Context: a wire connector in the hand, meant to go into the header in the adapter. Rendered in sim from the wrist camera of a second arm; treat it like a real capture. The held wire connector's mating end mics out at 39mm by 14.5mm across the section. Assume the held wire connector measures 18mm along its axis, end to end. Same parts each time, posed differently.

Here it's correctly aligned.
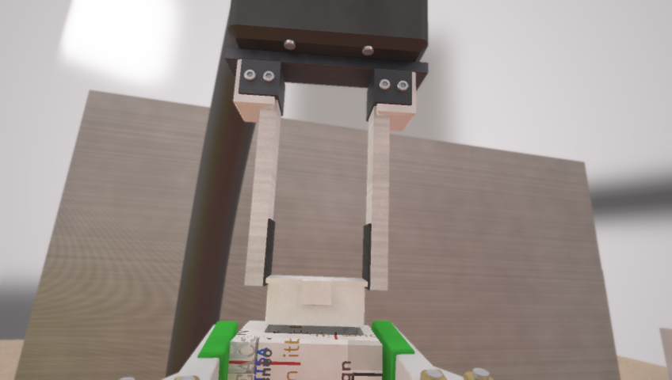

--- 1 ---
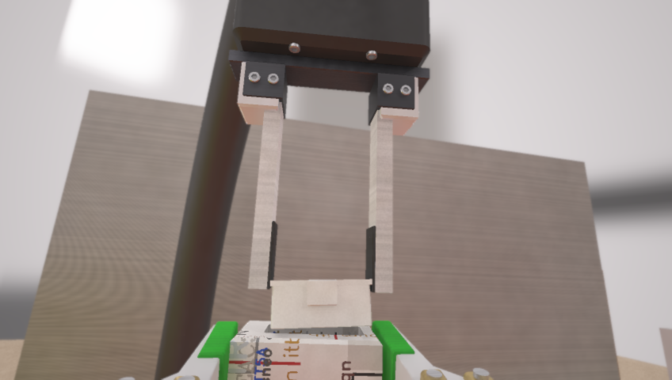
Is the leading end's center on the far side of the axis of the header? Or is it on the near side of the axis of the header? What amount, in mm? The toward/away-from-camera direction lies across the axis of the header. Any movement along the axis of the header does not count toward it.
3.3 mm to the near side
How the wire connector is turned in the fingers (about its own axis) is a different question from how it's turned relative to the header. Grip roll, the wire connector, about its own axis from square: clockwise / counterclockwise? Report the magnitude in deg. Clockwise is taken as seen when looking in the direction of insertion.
0°
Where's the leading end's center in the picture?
(321, 326)
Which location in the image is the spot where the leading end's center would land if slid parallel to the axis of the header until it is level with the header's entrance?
(320, 331)
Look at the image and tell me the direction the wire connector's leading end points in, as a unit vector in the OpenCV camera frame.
[0.02, 0.95, -0.32]

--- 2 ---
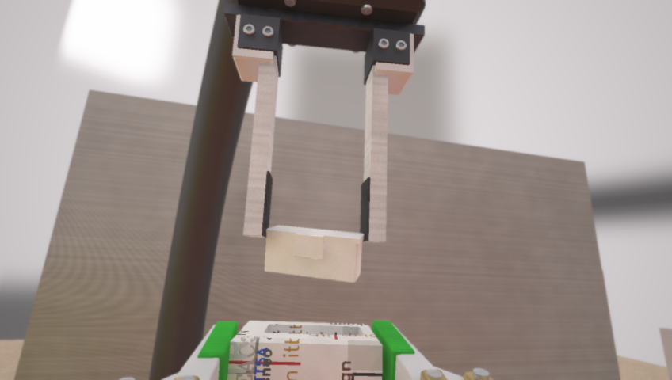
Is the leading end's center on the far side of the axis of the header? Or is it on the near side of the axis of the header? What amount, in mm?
1.5 mm to the far side
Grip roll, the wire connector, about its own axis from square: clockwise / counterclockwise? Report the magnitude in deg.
18° clockwise
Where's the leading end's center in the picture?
(313, 272)
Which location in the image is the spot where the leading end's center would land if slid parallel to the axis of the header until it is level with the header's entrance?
(310, 328)
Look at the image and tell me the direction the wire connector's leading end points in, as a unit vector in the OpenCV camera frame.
[-0.06, 1.00, 0.03]

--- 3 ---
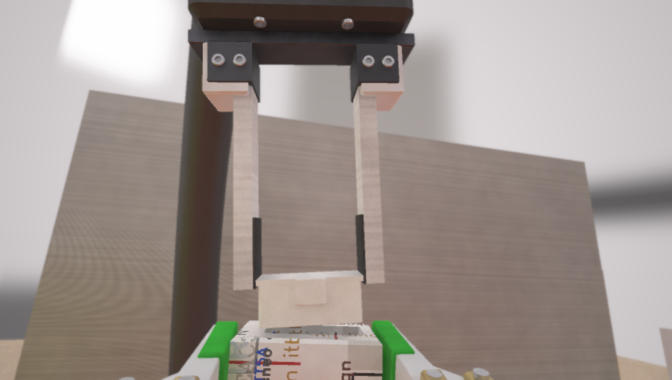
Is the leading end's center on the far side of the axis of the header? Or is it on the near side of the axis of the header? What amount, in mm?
5.9 mm to the near side
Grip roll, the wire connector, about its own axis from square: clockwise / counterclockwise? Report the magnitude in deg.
0°
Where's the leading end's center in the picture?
(311, 320)
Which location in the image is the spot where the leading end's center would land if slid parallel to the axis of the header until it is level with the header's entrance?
(310, 333)
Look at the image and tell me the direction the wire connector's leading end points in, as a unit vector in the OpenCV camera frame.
[0.03, 0.99, -0.11]

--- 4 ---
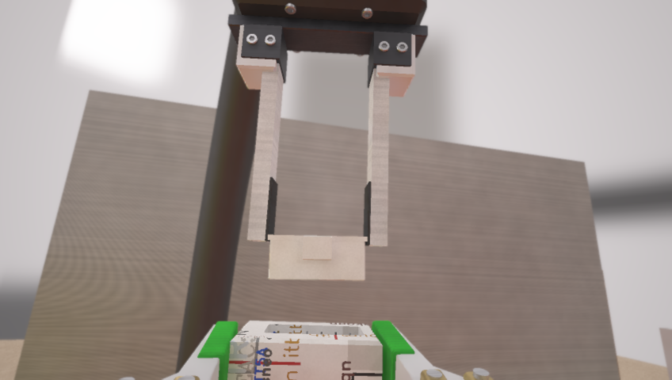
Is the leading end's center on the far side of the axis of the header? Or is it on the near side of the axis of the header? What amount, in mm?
0.0 mm
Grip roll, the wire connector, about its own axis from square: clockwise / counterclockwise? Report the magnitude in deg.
0°
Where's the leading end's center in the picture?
(317, 277)
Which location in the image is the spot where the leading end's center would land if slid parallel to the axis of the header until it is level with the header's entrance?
(314, 329)
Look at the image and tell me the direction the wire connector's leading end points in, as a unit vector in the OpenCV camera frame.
[-0.02, 0.99, -0.15]

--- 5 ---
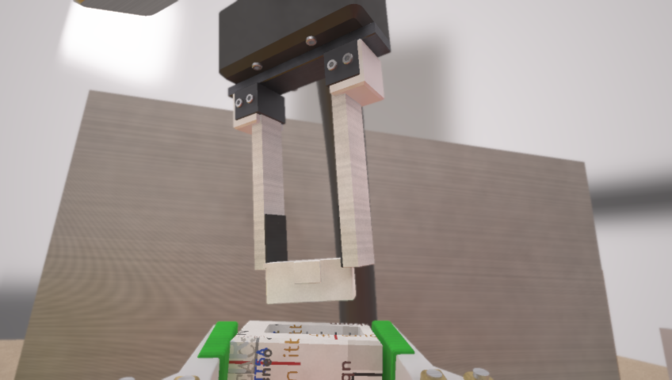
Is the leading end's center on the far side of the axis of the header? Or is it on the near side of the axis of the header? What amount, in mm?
13.0 mm to the far side
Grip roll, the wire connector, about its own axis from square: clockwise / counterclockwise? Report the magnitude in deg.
24° counterclockwise
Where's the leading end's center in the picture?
(312, 299)
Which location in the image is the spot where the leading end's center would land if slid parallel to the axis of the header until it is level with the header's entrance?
(311, 322)
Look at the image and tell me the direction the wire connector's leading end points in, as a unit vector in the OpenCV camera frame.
[0.07, 0.98, -0.18]

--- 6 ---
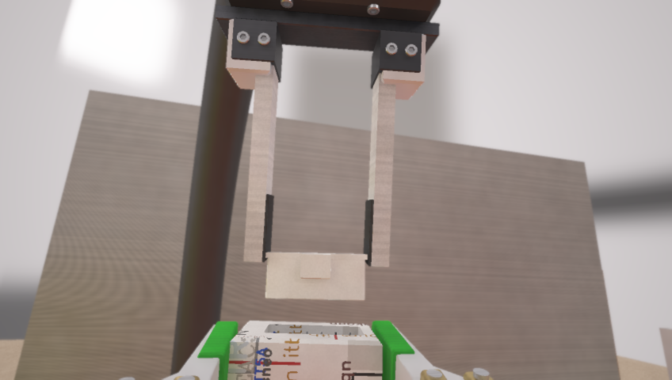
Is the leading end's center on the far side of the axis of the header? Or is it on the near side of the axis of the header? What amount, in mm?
2.9 mm to the near side
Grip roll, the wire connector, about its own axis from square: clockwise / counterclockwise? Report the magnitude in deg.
4° clockwise
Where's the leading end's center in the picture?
(315, 296)
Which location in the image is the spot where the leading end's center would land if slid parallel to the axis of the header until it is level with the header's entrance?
(314, 331)
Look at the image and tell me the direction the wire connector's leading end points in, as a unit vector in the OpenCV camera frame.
[-0.02, 0.98, -0.18]

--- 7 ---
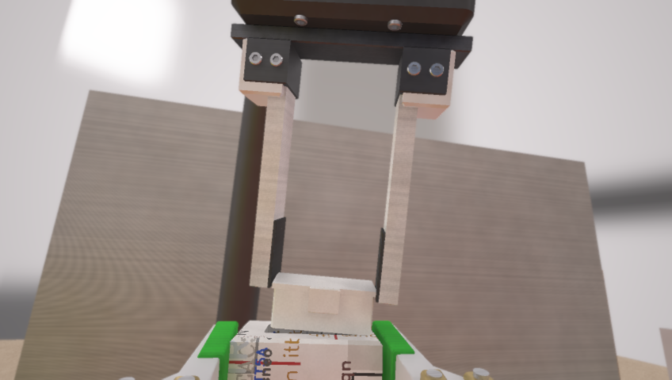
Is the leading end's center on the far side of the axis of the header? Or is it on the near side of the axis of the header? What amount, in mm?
1.4 mm to the near side
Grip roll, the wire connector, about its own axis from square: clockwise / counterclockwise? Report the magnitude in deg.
8° counterclockwise
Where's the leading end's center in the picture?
(320, 324)
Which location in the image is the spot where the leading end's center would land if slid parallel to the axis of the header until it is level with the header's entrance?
(320, 330)
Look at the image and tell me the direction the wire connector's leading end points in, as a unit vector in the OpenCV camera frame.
[-0.10, 0.99, 0.01]
